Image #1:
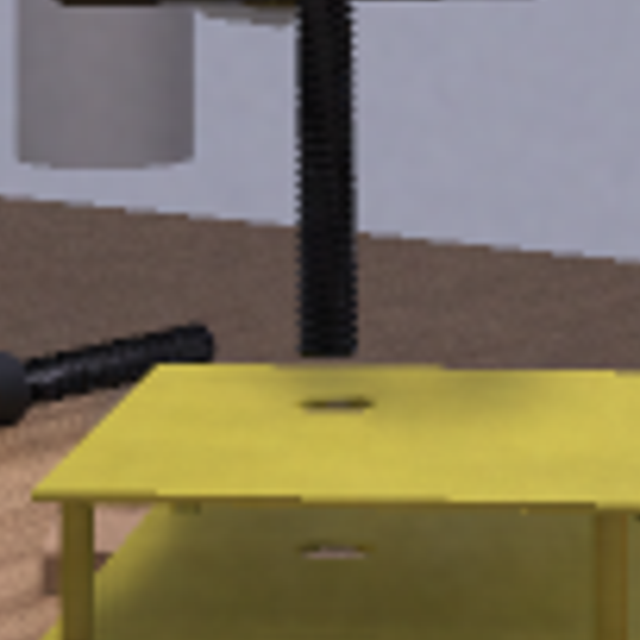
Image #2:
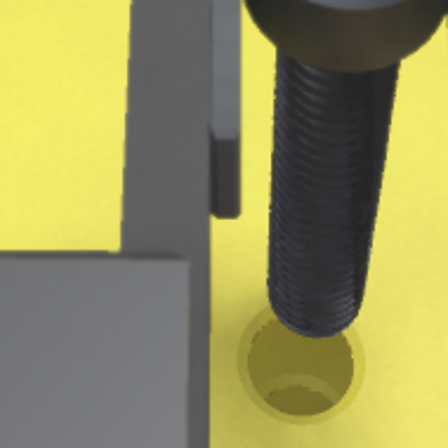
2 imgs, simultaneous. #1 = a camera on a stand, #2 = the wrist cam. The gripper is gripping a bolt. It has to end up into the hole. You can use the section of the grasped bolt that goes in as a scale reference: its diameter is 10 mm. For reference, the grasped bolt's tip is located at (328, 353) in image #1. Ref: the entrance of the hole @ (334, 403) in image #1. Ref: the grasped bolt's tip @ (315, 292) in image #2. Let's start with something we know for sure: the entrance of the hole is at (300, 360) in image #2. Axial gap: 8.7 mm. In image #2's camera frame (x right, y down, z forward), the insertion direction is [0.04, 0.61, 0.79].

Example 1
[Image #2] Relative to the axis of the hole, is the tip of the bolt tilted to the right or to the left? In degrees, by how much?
1 degree left

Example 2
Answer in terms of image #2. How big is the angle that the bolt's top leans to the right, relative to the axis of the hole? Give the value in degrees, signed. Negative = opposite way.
+1

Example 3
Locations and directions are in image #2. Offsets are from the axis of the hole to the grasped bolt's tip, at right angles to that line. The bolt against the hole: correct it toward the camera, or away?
toward the camera

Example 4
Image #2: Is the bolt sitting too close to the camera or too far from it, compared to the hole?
Too far

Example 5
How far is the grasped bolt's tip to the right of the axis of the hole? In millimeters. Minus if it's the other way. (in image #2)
+1.0
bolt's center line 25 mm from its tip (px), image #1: (326, 193)
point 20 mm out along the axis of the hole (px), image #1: (334, 276)
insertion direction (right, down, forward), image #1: [0.00, 1.00, 0.02]
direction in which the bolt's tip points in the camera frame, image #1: [0.01, 1.00, 0.02]
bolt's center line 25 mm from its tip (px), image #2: (325, 184)
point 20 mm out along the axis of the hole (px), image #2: (305, 284)
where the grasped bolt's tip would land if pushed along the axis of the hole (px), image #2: (312, 324)
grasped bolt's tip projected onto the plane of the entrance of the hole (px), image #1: (328, 408)
